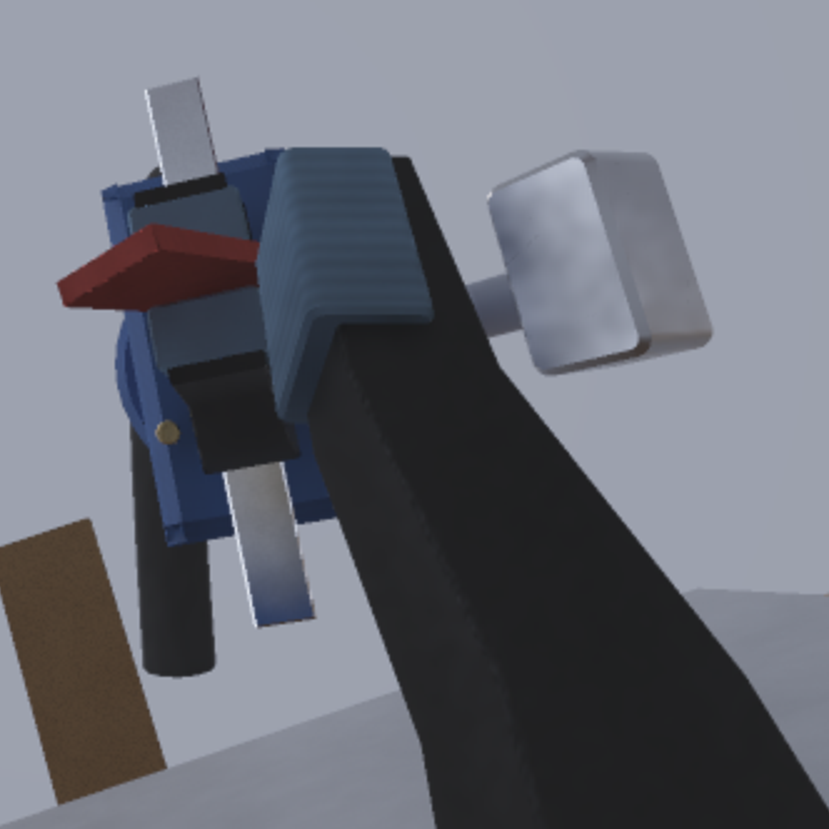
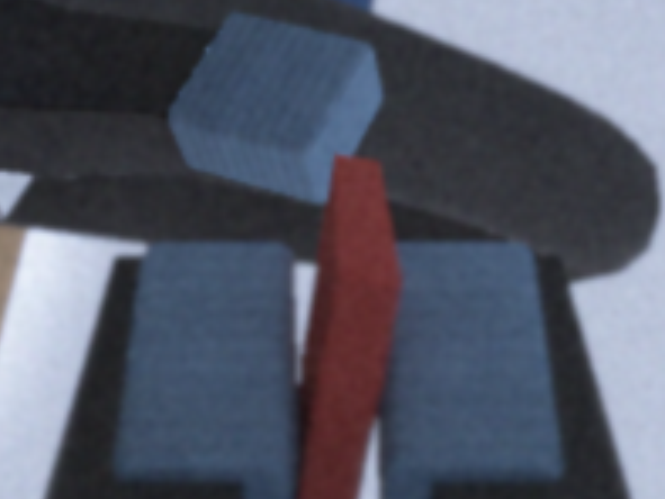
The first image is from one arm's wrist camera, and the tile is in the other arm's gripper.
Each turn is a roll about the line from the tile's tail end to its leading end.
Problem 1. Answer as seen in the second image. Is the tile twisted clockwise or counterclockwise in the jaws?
Clockwise
